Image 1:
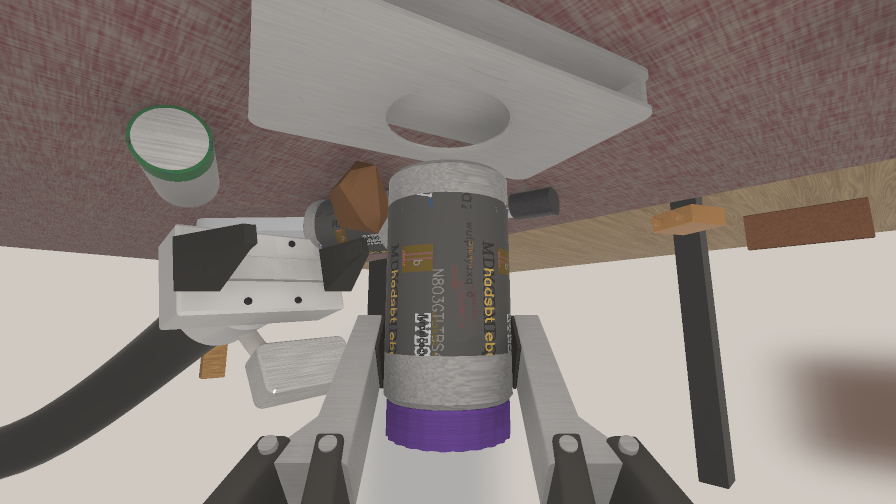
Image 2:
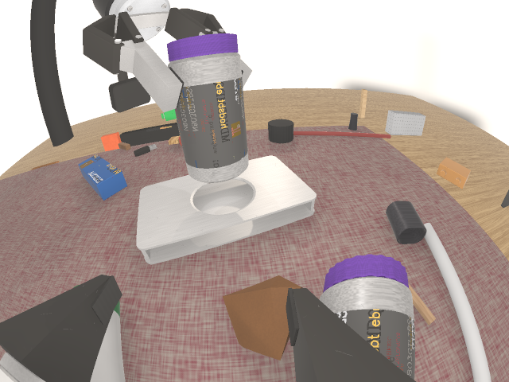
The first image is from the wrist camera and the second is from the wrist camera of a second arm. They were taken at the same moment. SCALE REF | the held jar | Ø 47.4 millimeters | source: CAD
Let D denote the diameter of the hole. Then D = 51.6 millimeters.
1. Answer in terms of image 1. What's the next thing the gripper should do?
It's lined up and straight, so push it straight in.
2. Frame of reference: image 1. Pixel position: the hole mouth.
(448, 124)
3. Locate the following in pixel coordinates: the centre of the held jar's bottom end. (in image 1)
(448, 181)
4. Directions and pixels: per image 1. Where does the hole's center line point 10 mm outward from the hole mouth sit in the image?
(448, 147)
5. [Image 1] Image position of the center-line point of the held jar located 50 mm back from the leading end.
(448, 305)
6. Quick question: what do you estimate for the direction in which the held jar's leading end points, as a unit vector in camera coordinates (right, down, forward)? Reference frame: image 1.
[0.00, -0.98, 0.17]
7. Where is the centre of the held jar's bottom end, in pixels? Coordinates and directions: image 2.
(218, 167)
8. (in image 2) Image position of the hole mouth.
(222, 193)
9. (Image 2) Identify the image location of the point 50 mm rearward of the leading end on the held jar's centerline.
(209, 104)
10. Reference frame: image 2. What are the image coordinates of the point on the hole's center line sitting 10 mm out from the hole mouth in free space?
(221, 183)
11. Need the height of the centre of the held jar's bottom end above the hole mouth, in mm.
25 mm
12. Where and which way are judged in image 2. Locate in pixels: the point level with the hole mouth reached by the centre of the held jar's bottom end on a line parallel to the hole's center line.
(222, 193)
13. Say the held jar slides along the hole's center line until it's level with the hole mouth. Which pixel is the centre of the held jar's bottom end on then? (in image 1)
(448, 124)
